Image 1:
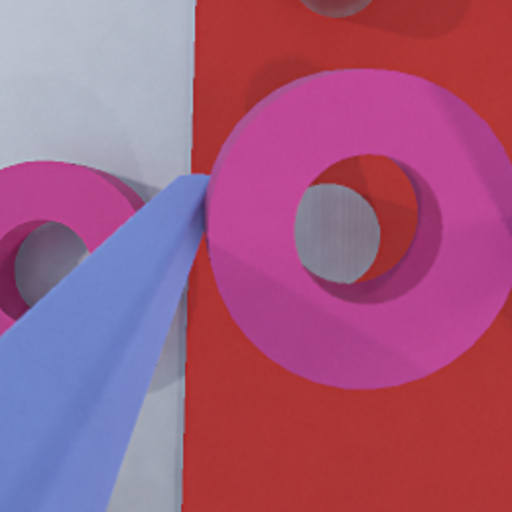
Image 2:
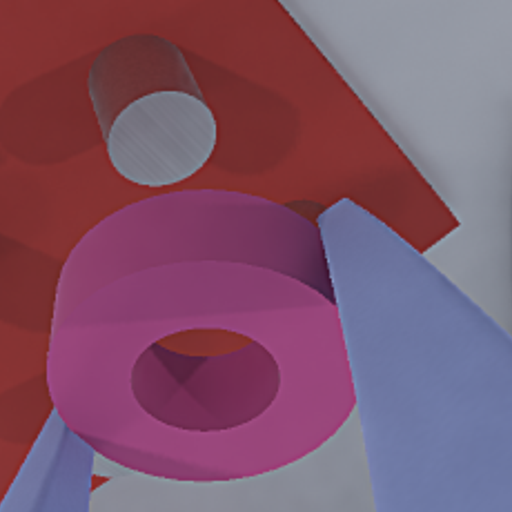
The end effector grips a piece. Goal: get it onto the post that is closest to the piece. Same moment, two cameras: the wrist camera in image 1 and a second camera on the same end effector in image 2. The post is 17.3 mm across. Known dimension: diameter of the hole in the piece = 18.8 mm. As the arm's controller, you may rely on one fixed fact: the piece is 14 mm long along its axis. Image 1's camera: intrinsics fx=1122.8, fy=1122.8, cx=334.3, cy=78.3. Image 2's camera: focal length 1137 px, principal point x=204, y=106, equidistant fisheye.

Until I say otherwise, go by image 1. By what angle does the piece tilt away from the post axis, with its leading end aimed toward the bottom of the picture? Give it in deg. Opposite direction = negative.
-7

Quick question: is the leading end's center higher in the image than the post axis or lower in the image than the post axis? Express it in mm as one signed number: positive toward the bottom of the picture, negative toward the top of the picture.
-3.5

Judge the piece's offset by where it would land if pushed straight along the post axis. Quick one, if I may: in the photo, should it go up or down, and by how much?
Down, 3.5 mm

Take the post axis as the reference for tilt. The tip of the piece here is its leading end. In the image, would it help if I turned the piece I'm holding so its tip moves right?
Yes

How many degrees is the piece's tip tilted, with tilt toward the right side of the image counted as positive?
-11°

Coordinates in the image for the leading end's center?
x=350, y=214

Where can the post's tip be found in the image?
x=327, y=235

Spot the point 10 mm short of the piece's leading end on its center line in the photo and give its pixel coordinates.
x=363, y=224

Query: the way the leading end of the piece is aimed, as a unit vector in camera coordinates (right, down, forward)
[-0.15, -0.01, 0.99]

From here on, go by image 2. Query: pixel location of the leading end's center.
x=204, y=307

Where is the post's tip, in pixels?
x=162, y=139

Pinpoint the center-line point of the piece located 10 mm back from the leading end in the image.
x=205, y=359

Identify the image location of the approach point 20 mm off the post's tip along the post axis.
x=192, y=213

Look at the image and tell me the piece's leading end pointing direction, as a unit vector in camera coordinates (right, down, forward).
[-0.01, -0.53, 0.85]

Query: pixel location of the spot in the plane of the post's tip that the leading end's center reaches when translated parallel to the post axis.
x=152, y=171

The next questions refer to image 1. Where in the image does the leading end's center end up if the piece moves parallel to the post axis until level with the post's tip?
x=356, y=214
